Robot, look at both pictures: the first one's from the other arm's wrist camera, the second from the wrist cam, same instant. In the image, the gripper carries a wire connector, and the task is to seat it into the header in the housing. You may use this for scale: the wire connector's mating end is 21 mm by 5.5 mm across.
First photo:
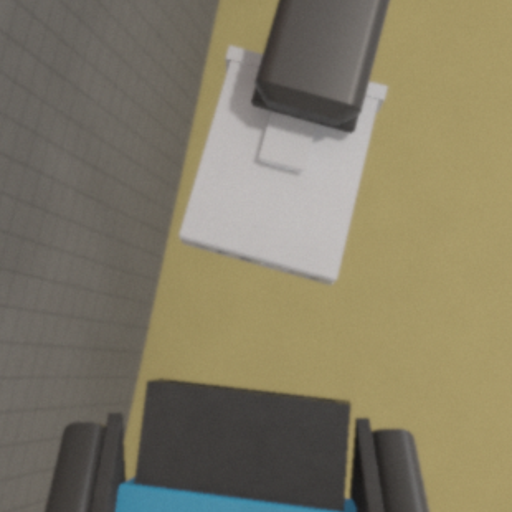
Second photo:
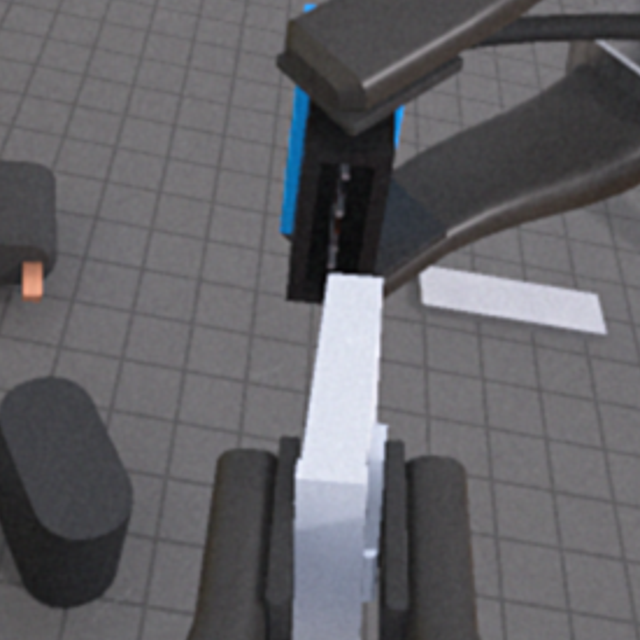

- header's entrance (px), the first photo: (250, 390)
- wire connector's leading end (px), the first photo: (256, 262)
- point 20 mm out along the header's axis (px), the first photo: (265, 234)
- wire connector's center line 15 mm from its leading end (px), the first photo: (284, 154)
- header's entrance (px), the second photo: (337, 232)
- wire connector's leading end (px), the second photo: (353, 353)
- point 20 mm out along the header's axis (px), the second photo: (330, 378)
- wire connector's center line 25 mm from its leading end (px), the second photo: (330, 552)
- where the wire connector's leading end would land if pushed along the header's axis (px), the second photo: (356, 238)
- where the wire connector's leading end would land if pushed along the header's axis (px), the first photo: (243, 391)
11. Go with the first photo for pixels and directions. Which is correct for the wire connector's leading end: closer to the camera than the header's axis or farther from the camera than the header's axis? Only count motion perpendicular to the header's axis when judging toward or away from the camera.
closer
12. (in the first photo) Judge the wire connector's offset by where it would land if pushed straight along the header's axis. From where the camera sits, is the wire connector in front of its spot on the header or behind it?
in front
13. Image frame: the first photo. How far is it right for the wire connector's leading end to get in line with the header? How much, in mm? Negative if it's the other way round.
0.9
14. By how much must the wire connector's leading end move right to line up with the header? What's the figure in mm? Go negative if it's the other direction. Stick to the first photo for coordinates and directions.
0.9
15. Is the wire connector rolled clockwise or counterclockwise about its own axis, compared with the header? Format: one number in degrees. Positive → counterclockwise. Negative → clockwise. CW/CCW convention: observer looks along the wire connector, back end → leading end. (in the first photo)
5.4
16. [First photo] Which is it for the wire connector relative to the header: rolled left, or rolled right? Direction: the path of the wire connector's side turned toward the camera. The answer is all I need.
right
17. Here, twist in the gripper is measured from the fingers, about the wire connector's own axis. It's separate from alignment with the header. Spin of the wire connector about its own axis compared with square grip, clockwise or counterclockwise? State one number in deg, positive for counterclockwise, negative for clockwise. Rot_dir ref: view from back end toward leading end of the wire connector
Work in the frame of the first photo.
0.0
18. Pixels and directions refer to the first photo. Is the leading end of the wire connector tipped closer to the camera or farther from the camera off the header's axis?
closer
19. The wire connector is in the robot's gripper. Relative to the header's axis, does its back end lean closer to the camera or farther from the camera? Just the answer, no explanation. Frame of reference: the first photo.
farther
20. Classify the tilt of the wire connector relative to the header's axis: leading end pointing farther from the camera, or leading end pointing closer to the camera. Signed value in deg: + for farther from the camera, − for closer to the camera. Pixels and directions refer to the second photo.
9.5
